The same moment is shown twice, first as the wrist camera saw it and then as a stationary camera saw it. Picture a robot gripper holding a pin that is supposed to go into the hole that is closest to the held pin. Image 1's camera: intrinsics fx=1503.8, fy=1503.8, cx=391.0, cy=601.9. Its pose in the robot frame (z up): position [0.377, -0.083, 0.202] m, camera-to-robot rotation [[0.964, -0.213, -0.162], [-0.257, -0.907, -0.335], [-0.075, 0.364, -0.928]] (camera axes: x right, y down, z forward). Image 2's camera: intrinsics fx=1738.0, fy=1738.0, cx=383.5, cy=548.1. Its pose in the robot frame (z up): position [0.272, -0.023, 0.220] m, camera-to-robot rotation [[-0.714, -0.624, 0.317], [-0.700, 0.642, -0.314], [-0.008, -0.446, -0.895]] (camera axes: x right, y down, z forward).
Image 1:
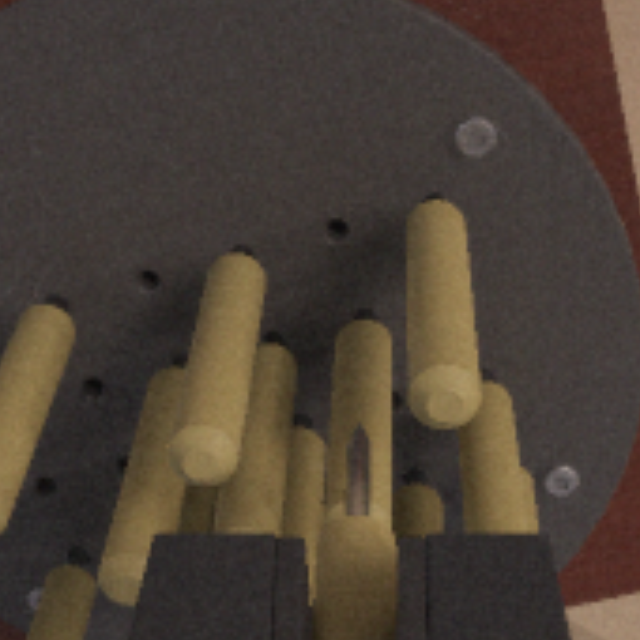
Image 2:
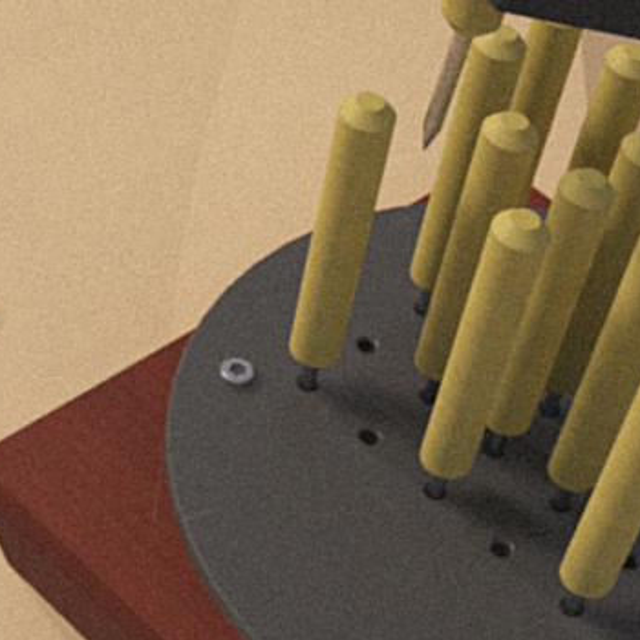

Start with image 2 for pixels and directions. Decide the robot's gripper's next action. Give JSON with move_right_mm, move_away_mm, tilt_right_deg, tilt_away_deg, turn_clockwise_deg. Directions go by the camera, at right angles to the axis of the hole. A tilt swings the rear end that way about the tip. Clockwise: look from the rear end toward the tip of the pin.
{"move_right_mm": 2.6, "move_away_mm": -2.2, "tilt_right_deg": -4, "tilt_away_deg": -3, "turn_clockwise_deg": 0}
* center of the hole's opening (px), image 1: (336, 231)
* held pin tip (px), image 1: (359, 424)
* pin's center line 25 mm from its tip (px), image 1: (354, 612)
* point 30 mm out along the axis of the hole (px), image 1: (327, 356)
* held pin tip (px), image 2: (424, 149)
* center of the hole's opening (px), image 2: (370, 436)
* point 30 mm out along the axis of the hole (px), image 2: (418, 262)
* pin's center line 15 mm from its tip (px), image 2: (464, 31)
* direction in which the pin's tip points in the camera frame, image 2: [-0.26, 0.63, 0.73]
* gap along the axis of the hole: 43.7 mm
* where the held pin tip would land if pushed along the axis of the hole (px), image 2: (354, 418)
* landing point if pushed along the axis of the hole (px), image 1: (366, 228)

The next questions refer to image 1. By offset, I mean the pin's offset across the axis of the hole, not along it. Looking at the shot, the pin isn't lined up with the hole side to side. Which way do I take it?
Left
